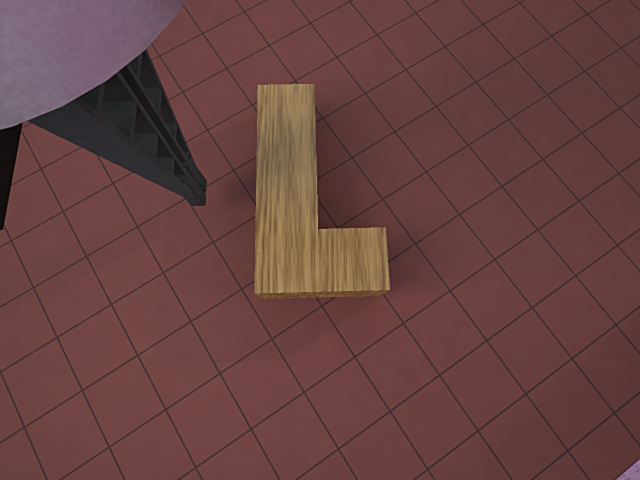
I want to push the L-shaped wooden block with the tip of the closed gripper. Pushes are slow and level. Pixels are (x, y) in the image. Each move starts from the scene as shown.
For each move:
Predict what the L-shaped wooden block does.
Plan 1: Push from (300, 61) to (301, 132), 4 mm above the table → It slides along with almost no turn.
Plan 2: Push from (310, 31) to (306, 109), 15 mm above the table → It slides along with almost no turn.
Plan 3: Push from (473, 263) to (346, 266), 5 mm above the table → It slides, and turns clockwise by about 10° (seen from above).
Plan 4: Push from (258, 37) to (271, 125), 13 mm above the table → It slides along with almost no turn.
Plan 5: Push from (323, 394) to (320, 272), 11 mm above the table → It slides along with almost no turn.
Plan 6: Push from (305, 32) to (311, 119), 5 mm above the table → It slides along with almost no turn.
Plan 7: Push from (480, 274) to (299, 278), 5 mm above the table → It slides, and turns clockwise by about 25° (seen from above).
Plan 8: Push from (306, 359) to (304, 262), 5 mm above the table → It slides along with almost no turn.
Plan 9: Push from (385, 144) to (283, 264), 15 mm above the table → It slides, and turns clockwise by about 20° (seen from above).
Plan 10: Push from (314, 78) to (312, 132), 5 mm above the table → It slides along with almost no turn.
